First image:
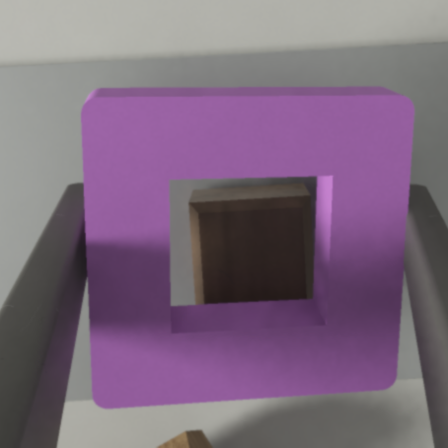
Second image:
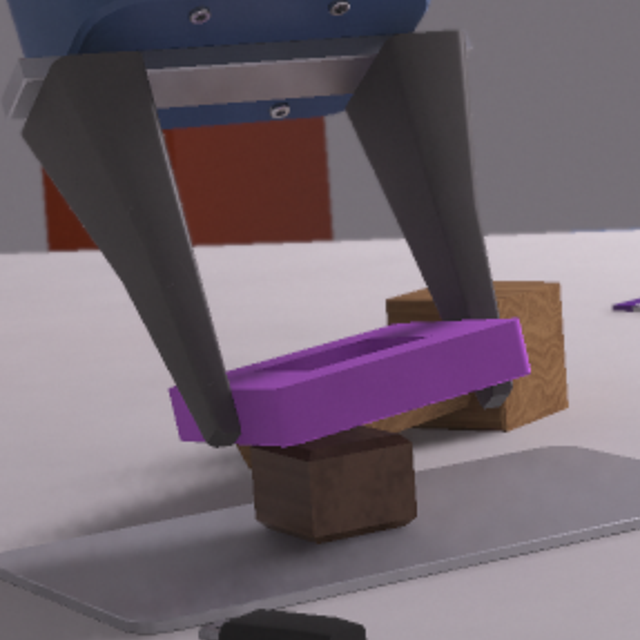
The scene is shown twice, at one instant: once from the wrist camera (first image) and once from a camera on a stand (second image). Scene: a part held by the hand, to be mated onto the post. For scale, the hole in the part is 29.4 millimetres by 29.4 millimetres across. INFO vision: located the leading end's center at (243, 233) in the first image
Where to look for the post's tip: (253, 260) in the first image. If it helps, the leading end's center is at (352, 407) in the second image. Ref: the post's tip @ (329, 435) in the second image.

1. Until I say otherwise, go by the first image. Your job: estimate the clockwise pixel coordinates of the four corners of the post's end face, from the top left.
(198, 213), (302, 206), (307, 307), (204, 314)
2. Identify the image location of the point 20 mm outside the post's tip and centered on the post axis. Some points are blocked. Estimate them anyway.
(256, 290)
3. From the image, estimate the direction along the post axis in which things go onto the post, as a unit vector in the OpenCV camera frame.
[-0.03, -0.11, 0.99]
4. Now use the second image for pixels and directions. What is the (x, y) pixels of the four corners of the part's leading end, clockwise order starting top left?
(176, 441), (407, 373), (536, 372), (288, 447)
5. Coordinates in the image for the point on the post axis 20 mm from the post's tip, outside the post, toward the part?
(323, 343)
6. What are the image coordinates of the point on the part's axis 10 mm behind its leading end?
(341, 362)
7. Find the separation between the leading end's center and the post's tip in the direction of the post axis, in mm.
6.6 mm
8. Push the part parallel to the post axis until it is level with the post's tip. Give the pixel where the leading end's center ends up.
(354, 438)
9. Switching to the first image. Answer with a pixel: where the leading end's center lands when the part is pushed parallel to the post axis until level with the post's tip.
(242, 226)
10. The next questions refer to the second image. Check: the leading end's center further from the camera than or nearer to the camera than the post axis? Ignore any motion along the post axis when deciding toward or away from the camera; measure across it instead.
Nearer
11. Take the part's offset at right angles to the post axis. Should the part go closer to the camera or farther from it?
Farther
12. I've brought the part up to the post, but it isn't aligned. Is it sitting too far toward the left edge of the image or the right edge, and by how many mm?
The right edge, 5.2 mm
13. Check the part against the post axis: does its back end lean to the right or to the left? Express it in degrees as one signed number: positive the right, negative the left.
-9
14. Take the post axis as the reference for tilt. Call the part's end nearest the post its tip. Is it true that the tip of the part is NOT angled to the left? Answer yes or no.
yes
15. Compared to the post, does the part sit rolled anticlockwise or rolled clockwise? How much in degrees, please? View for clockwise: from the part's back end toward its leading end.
Clockwise, 4°
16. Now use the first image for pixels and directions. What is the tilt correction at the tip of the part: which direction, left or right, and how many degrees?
Right, 7°
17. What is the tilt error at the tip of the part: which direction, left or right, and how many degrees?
Left, 7°
